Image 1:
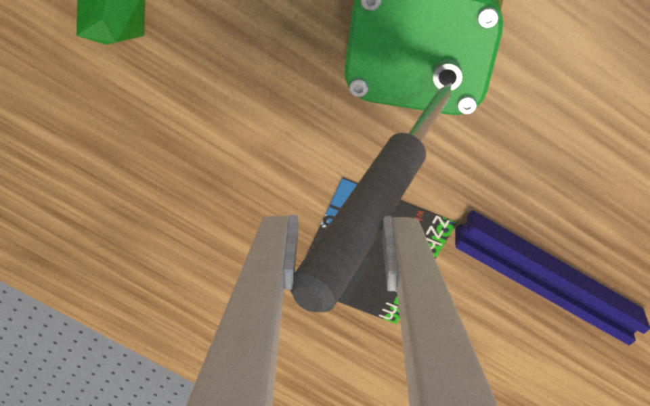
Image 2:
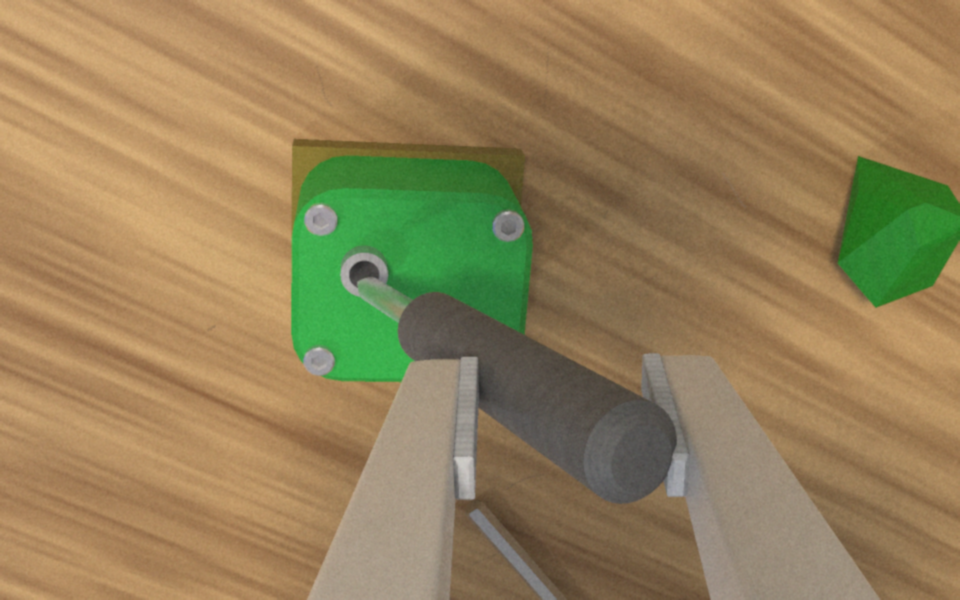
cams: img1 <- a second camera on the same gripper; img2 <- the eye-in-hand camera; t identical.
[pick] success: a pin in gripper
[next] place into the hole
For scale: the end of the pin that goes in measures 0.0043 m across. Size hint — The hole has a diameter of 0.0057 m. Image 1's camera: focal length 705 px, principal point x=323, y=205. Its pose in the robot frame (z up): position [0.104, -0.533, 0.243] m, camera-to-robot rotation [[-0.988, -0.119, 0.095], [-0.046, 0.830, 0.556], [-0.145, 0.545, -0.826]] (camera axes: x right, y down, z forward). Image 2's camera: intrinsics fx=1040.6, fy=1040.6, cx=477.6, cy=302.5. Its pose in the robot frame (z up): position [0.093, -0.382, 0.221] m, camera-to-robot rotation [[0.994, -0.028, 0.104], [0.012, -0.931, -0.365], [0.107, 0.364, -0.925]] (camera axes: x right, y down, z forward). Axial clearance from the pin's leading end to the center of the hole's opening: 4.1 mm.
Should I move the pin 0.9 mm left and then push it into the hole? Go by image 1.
Not yet. Tilt the pin's back end 18 degrees right and 6 degrees towards the camera, pivoting on its tip. Then make that move, and guide it straight in.
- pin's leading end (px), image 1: x=450, y=83
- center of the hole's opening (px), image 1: x=447, y=77
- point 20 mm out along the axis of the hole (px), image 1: x=447, y=105
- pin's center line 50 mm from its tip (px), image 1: x=387, y=178
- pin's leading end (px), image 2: x=359, y=282
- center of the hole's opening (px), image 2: x=364, y=275
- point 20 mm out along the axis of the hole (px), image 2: x=364, y=315
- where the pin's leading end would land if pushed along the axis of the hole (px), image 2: x=359, y=274
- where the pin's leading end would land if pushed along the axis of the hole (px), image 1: x=450, y=78
